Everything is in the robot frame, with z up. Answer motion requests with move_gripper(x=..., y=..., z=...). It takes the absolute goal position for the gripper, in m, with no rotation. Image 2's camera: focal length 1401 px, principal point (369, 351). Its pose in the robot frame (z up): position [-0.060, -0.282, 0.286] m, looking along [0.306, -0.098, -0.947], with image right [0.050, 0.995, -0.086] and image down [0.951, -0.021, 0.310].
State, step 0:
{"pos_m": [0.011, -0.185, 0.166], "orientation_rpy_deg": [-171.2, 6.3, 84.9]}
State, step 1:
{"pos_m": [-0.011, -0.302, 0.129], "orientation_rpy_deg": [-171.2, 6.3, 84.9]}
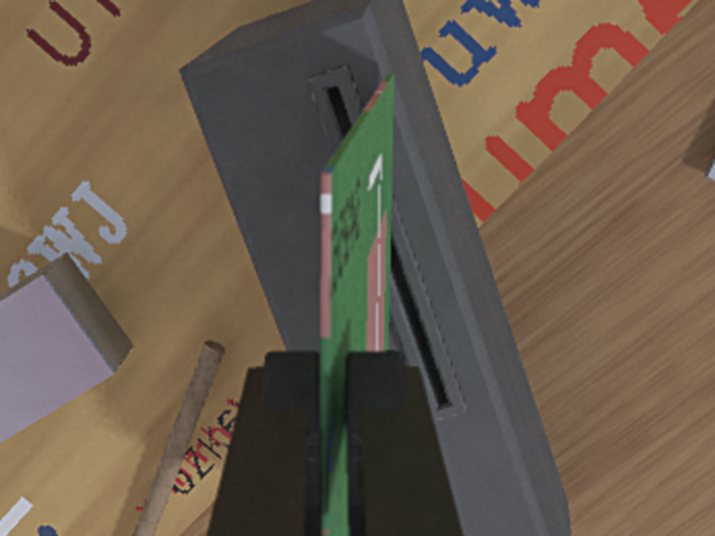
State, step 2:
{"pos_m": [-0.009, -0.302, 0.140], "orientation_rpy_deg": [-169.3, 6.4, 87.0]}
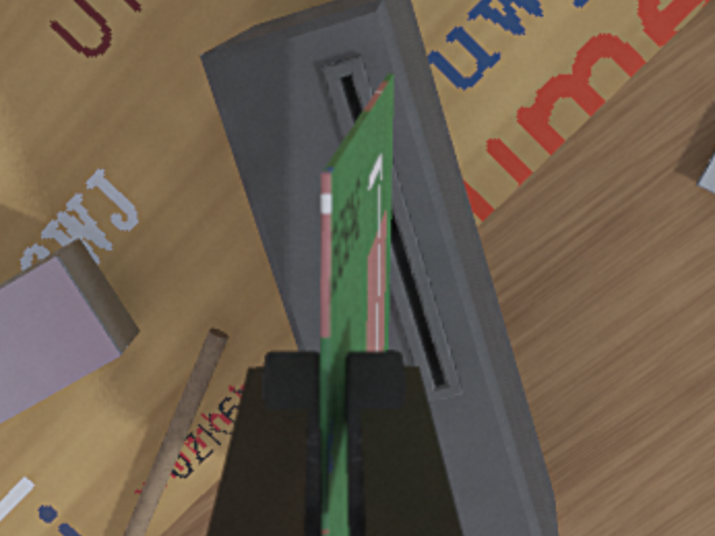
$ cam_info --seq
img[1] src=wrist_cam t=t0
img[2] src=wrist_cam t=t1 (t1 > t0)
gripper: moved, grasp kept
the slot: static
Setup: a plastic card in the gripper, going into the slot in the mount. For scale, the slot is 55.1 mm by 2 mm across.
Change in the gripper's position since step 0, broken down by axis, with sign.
[-0.020, -0.117, -0.026]
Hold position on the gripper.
move_gripper(x=-0.009, y=-0.302, z=0.140)
